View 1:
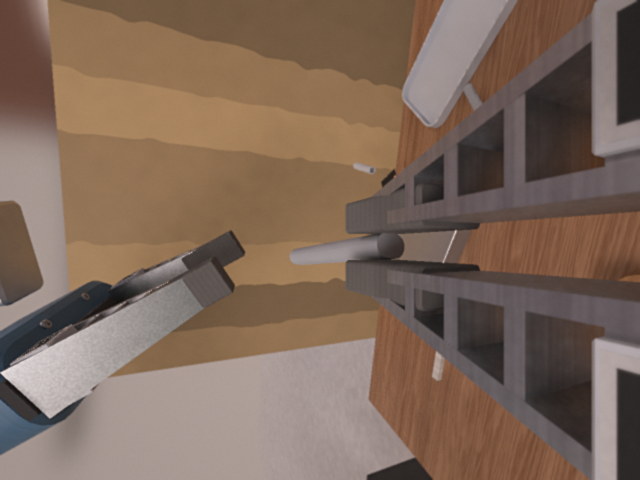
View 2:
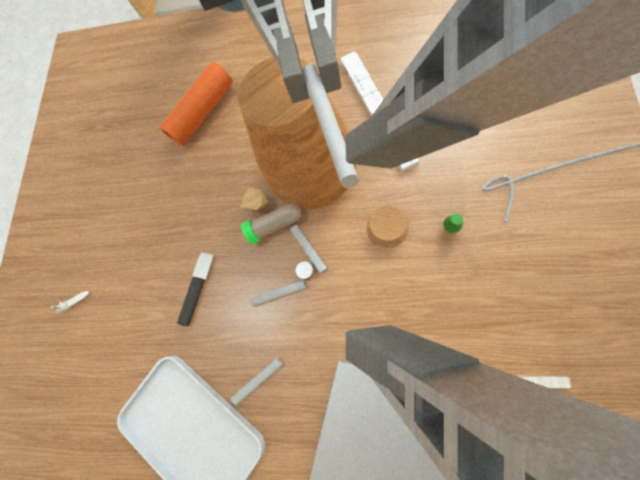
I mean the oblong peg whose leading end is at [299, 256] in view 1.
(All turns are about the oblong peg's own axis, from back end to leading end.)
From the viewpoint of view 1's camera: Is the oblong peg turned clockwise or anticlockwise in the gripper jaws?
clockwise
